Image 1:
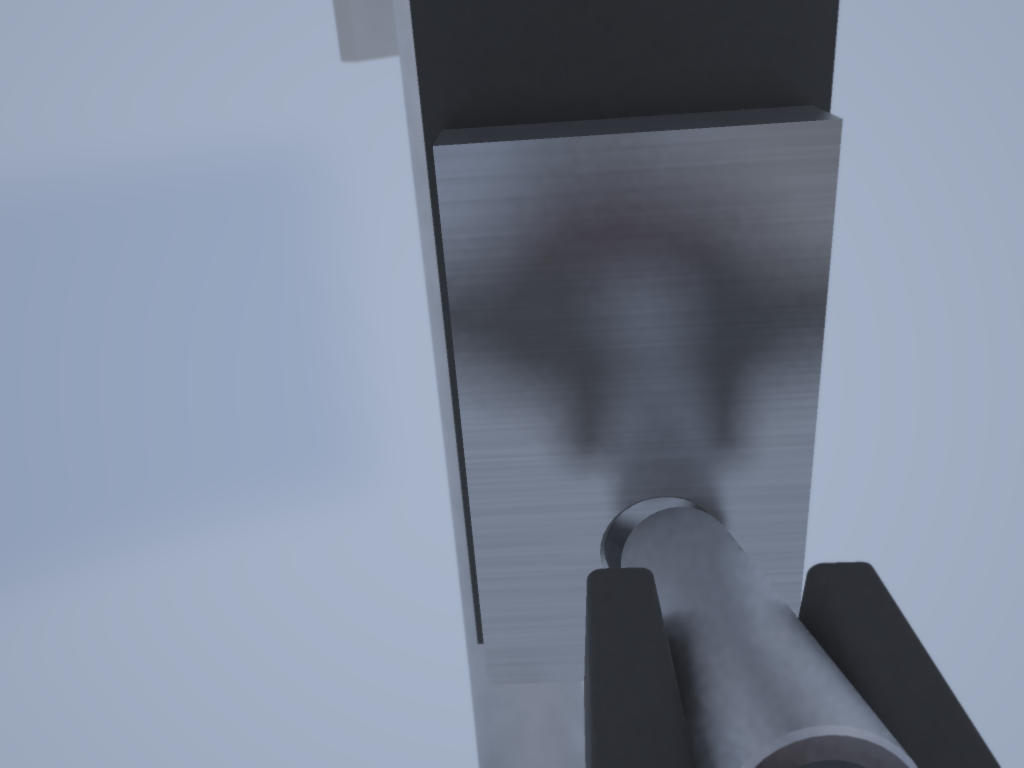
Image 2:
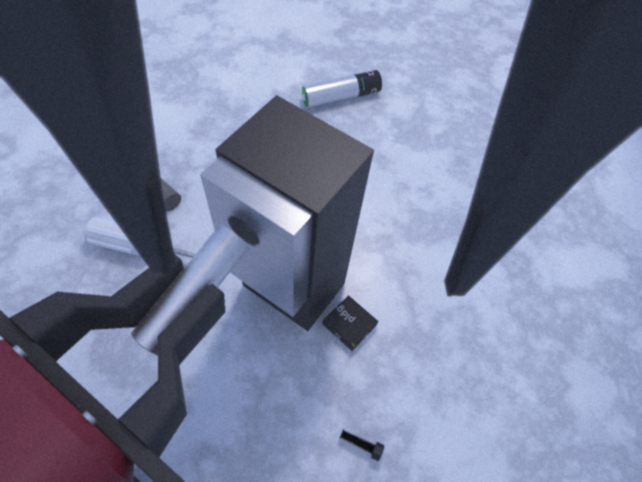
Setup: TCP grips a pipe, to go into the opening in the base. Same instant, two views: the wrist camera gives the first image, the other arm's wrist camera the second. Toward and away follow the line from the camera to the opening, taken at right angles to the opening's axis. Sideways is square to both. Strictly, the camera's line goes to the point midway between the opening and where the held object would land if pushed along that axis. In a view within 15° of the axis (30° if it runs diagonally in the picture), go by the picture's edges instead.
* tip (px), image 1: [679, 563]
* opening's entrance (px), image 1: [663, 549]
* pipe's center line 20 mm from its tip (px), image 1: [711, 622]
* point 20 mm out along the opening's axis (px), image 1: [686, 646]
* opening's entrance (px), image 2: [243, 231]
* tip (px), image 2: [235, 235]
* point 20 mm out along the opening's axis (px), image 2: [212, 263]
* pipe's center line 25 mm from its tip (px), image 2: [198, 281]
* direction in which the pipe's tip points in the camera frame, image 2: [0.60, -0.78, 0.17]
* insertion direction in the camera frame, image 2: [0.58, -0.68, 0.44]
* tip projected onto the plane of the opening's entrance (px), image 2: [240, 229]
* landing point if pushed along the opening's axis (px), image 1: [675, 547]
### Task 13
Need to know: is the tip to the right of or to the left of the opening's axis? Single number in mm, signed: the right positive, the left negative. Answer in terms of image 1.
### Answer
1.7
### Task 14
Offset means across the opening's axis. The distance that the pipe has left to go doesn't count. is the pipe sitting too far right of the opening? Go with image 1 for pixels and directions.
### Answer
yes
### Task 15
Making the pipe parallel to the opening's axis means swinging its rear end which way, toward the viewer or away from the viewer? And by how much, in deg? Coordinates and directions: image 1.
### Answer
16° away
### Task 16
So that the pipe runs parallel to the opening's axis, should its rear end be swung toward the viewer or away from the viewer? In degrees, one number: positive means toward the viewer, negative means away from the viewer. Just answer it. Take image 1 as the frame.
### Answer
-16
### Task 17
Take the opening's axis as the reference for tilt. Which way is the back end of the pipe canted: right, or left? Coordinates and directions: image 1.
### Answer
It's canted right.
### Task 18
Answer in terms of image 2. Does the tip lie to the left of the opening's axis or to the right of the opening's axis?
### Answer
left
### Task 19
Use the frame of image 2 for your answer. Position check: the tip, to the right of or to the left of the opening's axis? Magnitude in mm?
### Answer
1.4 mm left
